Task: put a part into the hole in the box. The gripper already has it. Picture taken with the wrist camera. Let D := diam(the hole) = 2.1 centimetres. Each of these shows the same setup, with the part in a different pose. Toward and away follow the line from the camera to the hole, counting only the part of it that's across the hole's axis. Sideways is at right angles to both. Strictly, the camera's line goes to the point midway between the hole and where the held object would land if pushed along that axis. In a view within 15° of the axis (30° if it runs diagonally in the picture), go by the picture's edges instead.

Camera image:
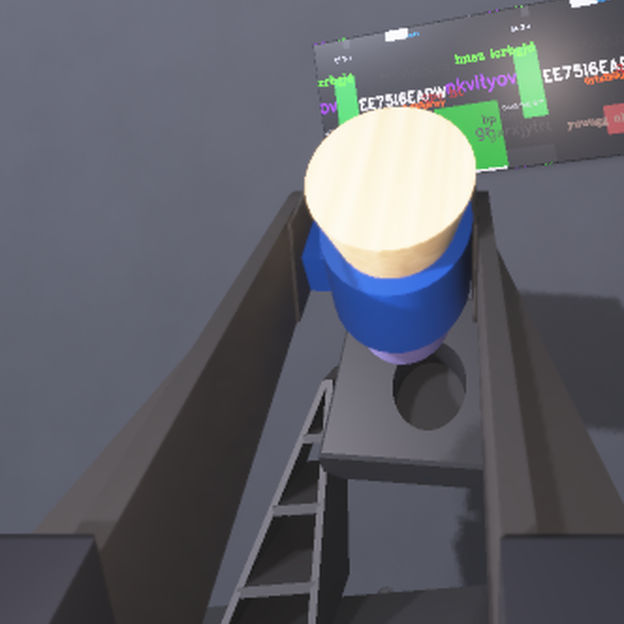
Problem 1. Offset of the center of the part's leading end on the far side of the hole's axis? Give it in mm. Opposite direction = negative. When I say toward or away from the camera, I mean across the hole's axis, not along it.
-6.4
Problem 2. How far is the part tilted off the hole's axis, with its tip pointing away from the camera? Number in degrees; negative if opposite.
0

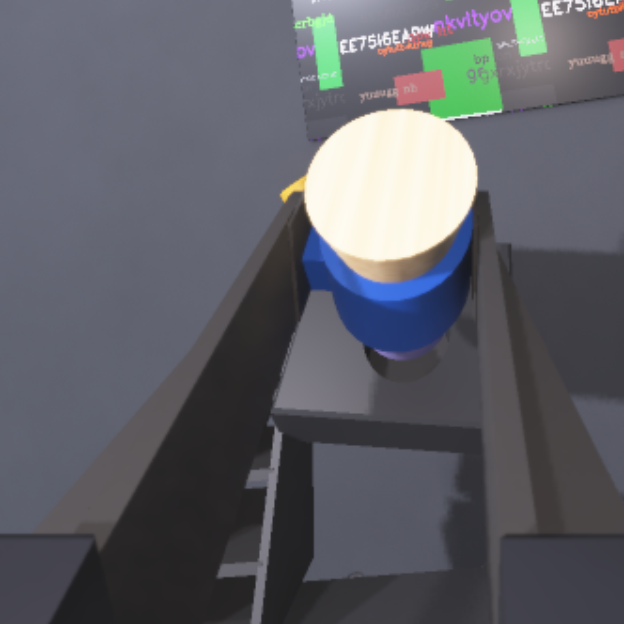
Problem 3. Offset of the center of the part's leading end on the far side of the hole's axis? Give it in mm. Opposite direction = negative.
-3.5
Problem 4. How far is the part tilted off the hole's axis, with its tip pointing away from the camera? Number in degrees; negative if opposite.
2

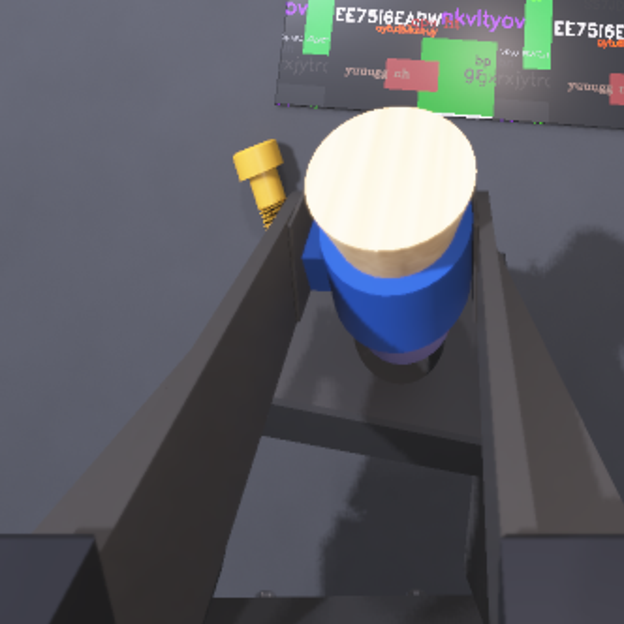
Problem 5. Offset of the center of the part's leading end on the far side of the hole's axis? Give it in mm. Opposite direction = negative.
-0.3
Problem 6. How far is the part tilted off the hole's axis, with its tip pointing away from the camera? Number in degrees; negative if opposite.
8

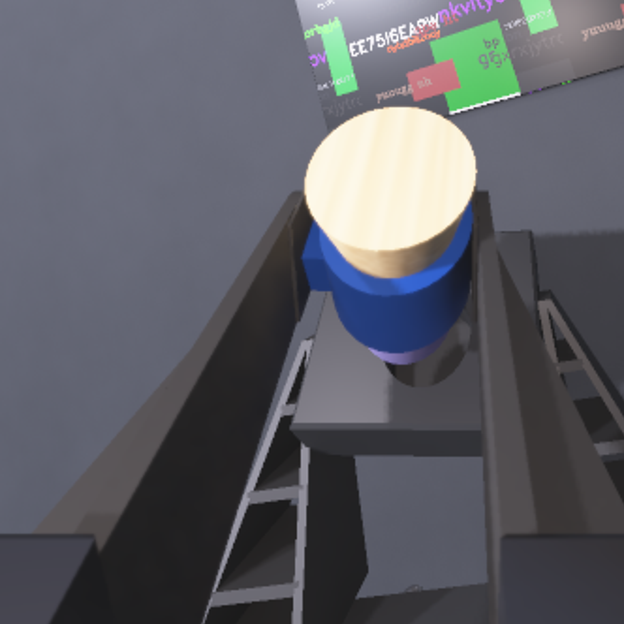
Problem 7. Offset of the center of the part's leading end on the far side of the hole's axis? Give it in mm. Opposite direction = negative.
-0.3
